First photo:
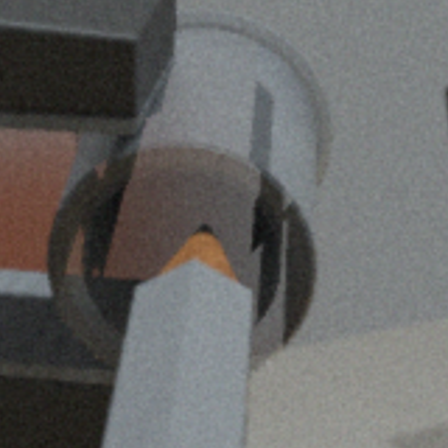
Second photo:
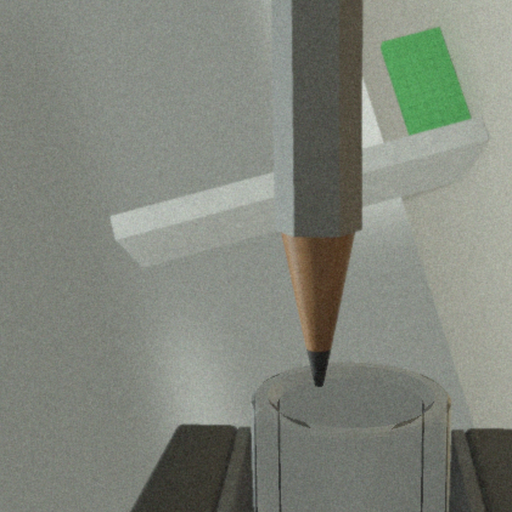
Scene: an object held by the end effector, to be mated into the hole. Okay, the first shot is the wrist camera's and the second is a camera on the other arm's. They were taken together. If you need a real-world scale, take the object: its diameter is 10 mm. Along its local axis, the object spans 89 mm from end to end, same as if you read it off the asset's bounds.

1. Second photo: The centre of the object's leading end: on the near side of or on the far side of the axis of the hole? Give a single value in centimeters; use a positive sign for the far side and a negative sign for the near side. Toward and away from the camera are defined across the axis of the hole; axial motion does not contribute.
0.23
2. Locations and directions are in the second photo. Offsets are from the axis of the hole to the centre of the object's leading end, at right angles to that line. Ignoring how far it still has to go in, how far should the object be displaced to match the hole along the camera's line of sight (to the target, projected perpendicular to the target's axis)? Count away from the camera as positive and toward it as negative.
-2.3 mm
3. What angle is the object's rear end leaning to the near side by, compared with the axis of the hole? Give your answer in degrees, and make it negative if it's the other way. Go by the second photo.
0
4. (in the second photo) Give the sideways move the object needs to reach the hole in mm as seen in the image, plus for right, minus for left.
+3.7 mm
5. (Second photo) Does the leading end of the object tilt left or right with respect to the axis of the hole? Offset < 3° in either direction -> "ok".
ok
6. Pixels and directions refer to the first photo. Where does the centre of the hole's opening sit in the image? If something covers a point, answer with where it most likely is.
(179, 269)
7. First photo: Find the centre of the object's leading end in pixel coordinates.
(205, 229)
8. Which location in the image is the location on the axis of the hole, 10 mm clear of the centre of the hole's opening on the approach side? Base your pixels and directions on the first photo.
(171, 316)
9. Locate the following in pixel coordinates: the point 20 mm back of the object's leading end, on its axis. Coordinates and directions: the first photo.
(192, 326)
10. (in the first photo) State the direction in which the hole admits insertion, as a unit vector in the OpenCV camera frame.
[0.20, -0.33, 0.92]
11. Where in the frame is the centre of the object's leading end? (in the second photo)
(319, 385)
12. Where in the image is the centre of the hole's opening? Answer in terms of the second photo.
(350, 393)
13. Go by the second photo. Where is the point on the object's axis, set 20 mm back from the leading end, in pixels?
(318, 218)
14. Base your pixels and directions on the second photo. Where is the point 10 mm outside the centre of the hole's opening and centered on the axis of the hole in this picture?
(350, 310)
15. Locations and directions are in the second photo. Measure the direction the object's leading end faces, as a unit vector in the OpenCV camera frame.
[0.01, 0.98, 0.17]
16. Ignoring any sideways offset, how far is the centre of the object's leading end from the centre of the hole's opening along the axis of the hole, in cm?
0.02 cm
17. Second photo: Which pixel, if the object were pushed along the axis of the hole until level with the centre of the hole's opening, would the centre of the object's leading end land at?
(319, 386)
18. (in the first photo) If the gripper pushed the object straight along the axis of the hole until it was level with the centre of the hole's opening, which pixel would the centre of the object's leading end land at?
(205, 229)
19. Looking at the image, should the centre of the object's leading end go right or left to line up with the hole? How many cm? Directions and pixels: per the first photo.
0.17 cm left
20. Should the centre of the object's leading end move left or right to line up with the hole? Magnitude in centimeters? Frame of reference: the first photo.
0.17 cm left
